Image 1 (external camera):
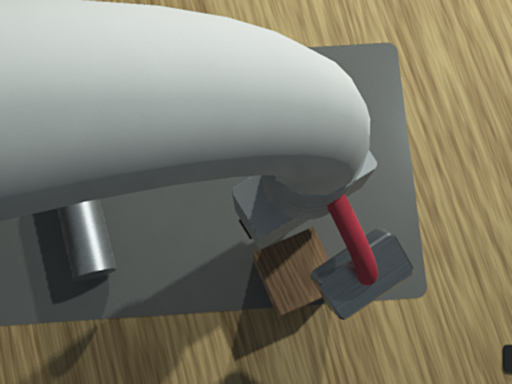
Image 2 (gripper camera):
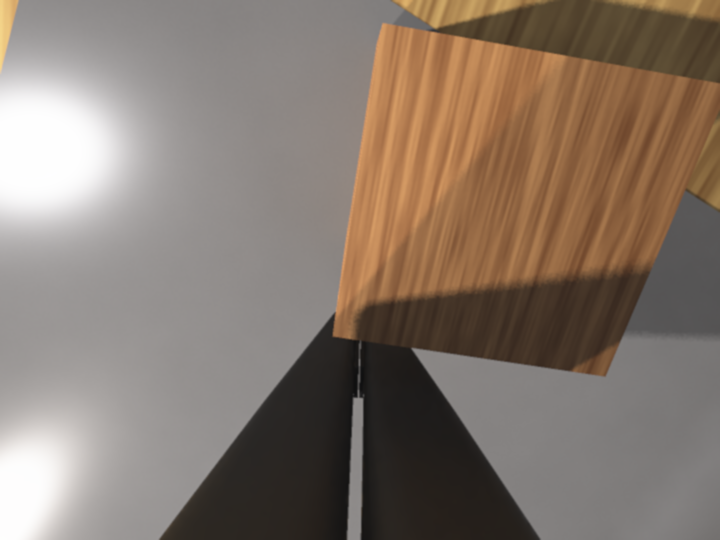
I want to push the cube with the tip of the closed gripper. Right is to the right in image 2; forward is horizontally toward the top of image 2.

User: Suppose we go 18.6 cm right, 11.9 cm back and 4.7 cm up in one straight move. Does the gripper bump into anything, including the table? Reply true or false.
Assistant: false
